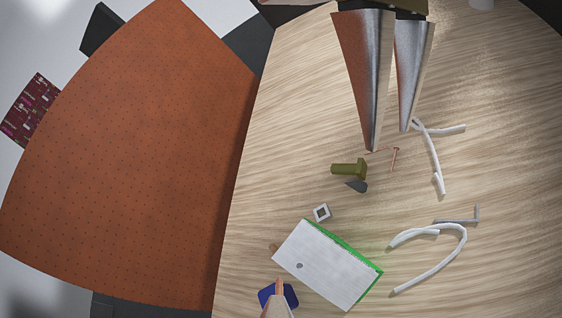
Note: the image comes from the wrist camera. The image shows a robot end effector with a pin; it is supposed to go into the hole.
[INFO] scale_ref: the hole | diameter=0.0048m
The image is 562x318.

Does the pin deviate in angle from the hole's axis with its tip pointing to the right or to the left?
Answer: left
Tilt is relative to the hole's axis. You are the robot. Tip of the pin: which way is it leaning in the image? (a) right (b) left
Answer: b
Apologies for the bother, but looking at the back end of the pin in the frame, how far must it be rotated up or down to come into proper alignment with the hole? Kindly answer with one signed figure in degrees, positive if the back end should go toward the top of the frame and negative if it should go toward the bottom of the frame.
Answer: +19.8°
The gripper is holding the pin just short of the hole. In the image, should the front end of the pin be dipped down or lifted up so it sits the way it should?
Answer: down
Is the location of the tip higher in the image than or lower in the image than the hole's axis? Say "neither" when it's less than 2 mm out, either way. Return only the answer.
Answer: higher
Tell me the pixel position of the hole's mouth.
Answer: (299, 266)
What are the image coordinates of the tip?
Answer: (279, 275)
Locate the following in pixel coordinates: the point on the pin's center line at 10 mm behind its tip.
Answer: (279, 285)
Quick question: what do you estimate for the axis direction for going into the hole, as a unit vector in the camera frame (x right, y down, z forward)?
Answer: [0.18, 0.22, 0.96]
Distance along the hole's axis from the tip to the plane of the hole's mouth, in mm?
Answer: Unclear at this size: probably 65 to 88 mm. A closer look would settle it.
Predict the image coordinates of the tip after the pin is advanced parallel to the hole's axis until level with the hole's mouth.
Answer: (294, 252)
